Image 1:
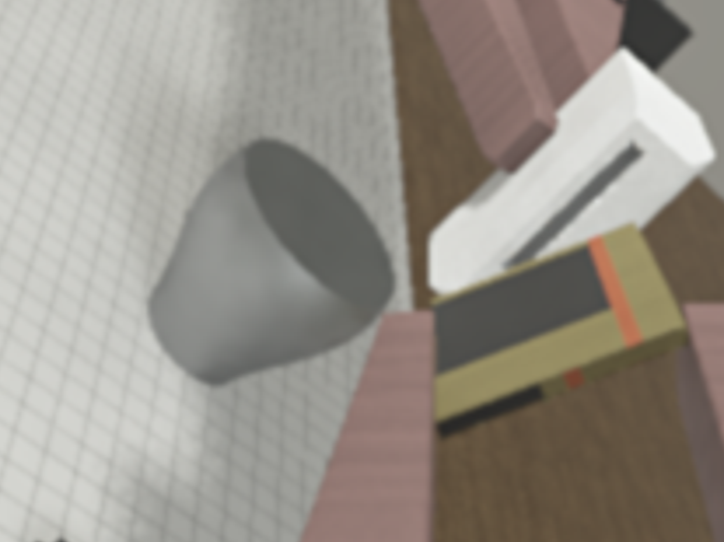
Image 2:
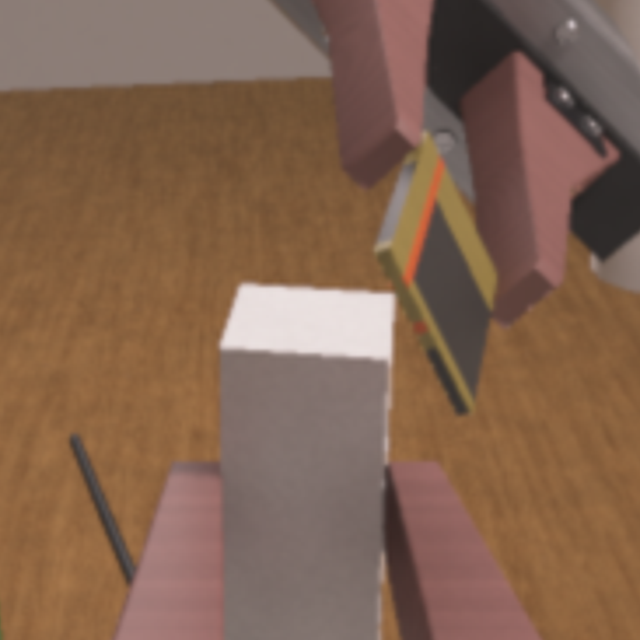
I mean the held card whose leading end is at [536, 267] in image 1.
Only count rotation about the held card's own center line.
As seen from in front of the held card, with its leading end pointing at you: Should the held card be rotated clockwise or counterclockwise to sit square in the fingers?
Counterclockwise

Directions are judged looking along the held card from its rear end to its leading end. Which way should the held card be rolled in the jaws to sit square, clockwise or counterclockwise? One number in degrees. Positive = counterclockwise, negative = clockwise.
-20.1

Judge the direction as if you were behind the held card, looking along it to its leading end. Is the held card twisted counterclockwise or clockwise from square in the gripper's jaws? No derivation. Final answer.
Counterclockwise

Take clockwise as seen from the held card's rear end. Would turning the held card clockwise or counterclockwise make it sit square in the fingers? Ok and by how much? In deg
20.1° clockwise

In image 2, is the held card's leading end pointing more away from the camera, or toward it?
Toward
